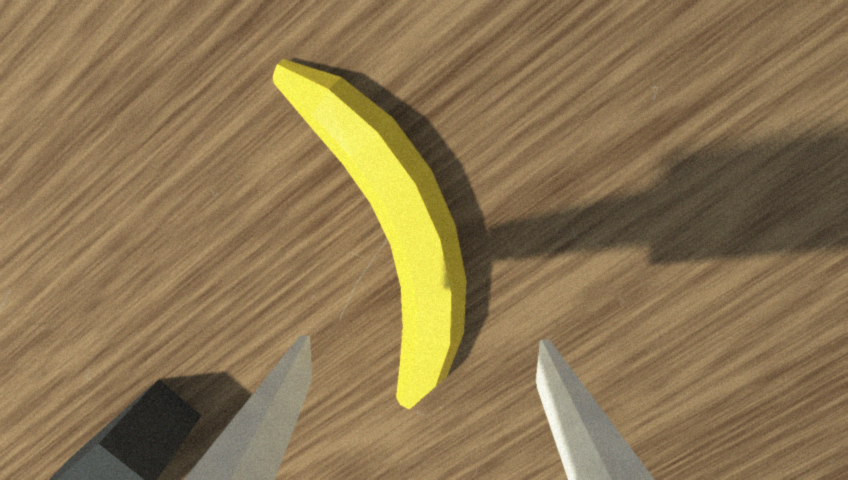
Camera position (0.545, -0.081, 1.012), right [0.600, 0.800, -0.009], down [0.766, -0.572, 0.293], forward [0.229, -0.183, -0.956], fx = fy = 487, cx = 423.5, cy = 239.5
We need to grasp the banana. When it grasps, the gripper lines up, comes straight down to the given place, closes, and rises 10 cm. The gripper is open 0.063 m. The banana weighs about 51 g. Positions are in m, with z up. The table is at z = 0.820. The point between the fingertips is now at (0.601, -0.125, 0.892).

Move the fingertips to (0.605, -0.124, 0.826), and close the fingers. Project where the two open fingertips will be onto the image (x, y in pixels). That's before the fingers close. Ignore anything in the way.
(354, 277) and (509, 279)

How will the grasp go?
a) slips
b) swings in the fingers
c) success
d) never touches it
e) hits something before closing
c

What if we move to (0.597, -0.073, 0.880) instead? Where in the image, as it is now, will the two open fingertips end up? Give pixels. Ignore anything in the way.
(449, 225) and (675, 229)

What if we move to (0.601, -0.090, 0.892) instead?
(412, 286) and (650, 290)

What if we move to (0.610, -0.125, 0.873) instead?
(341, 344) and (539, 347)

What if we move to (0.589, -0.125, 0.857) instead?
(311, 277) and (496, 280)
